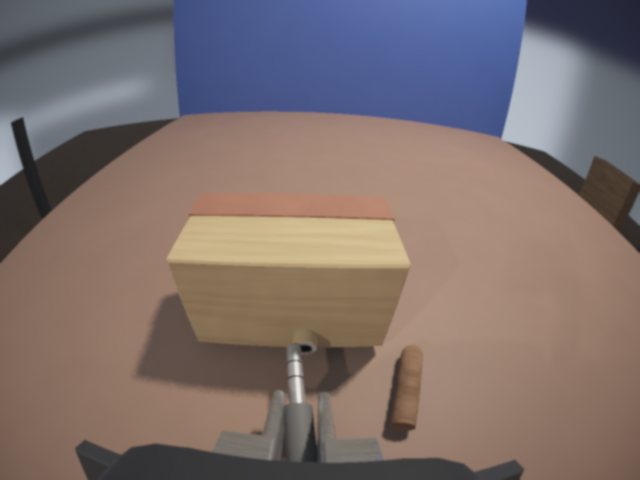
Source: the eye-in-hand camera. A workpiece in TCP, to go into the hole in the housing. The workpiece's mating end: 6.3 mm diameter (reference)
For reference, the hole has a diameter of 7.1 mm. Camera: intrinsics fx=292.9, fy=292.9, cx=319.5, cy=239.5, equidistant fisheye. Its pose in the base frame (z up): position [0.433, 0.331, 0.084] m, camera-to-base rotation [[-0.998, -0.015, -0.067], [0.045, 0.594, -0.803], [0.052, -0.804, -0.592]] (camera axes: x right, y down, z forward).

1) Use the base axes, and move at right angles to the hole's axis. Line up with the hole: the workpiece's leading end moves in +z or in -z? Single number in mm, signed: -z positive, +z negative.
2.6
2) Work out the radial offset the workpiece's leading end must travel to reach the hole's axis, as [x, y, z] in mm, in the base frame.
[-5.1, 0.1, -2.6]
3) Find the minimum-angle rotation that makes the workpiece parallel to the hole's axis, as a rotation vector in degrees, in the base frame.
[0, 0, -4]
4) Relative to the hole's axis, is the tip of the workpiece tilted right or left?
left
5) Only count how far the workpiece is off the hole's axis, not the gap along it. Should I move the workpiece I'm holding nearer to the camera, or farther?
I should move it farther.
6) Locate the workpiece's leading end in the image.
(293, 345)
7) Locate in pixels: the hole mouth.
(304, 348)
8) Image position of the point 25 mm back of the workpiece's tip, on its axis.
(296, 396)
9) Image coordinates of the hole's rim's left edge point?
(296, 348)
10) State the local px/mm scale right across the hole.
2.2
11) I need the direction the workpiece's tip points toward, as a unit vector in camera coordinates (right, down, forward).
[-0.11, -0.60, 0.79]
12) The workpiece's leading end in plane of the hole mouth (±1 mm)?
yes
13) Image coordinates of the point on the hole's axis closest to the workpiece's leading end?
(304, 349)
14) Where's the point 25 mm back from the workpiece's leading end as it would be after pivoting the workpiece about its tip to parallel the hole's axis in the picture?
(292, 396)
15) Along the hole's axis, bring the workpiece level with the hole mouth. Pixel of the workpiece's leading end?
(293, 345)
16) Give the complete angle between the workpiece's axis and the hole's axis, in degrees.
4
